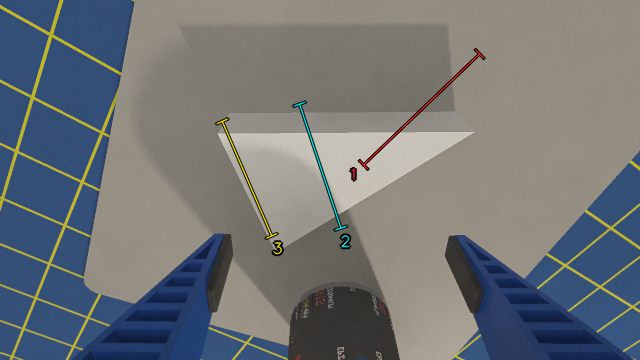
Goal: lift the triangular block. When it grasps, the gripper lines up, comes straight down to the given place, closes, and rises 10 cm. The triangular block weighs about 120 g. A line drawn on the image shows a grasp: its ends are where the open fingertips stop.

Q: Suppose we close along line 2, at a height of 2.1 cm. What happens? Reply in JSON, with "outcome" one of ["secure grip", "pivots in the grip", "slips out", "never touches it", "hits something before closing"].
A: {"outcome": "secure grip"}
